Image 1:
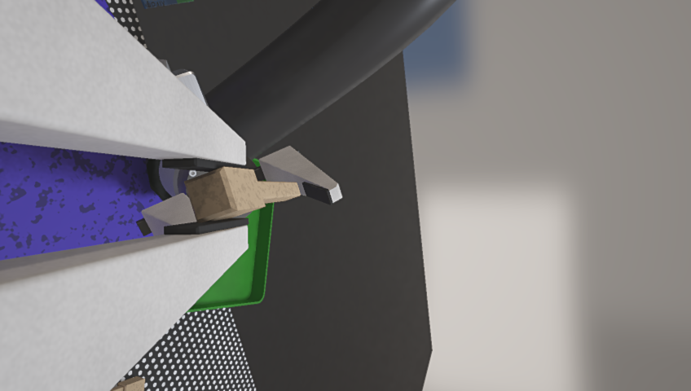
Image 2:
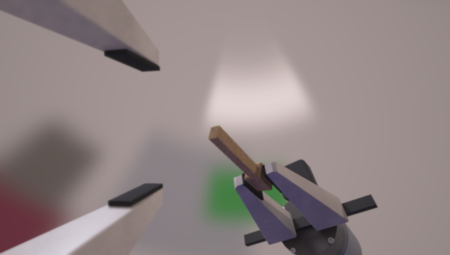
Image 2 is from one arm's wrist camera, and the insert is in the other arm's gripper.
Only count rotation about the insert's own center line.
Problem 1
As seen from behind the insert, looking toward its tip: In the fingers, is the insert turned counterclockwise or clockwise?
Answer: counterclockwise
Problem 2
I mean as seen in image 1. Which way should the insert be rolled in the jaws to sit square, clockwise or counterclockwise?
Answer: clockwise
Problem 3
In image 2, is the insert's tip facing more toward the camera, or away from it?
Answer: toward
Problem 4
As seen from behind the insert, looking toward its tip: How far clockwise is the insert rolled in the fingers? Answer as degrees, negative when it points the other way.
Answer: -17
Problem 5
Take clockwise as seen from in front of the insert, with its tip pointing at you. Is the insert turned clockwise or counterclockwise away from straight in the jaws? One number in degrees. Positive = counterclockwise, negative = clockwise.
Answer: -17
